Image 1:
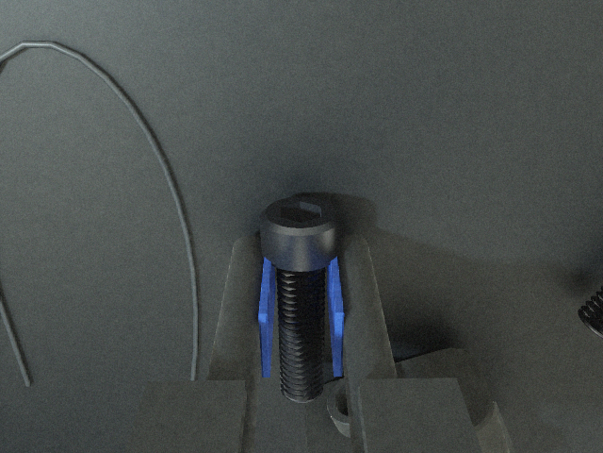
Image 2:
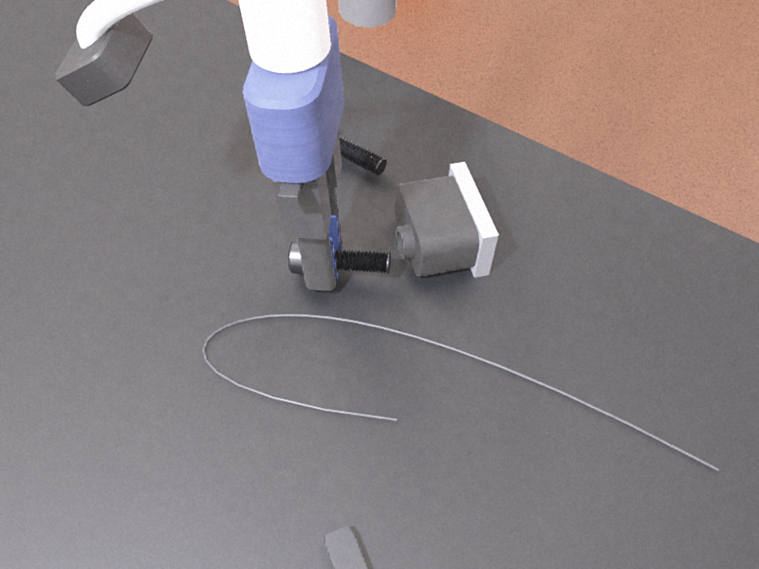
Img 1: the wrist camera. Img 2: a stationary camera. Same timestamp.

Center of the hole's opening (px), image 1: [356, 396]
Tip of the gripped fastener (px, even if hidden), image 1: [302, 388]
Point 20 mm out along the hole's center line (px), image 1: [338, 360]
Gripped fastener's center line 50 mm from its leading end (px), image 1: [300, 271]
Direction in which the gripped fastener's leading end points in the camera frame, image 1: [0.01, 0.88, 0.47]
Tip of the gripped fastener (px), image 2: [389, 263]
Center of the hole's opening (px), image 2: [399, 242]
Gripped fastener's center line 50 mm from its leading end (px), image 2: [320, 258]
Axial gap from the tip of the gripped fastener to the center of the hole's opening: 12 mm
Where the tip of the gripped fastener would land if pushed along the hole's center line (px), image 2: [406, 260]
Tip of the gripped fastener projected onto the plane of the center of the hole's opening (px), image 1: [314, 409]
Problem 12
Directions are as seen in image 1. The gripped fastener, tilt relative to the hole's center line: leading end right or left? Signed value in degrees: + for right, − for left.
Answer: -22
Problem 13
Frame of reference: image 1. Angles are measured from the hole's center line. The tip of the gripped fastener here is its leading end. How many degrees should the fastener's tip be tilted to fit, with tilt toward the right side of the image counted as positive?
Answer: 22°
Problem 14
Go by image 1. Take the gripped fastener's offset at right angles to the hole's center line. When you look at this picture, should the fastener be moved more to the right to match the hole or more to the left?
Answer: right
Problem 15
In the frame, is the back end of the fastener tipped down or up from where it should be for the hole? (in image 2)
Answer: up
